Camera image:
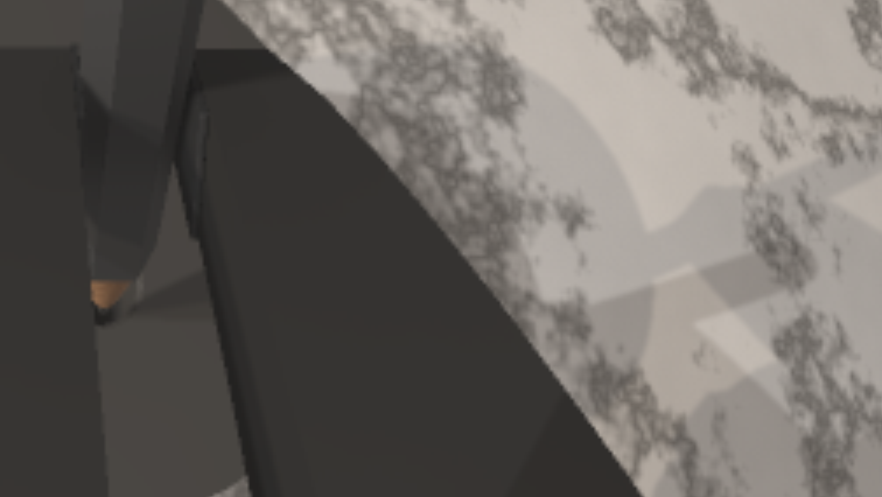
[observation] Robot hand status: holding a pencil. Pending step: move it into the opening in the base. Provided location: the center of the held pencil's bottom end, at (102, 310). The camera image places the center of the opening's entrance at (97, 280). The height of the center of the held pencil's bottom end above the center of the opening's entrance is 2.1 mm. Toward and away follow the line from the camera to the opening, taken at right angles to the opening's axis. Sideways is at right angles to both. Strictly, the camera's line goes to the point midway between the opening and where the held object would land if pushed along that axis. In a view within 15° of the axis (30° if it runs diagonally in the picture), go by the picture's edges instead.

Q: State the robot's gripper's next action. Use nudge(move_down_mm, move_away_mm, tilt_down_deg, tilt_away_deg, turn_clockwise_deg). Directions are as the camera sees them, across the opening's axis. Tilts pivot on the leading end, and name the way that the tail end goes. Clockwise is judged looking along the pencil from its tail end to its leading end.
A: nudge(-3.4, 3.4, 17, 12, 0)
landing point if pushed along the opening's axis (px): (96, 315)
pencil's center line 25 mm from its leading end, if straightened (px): (192, 239)
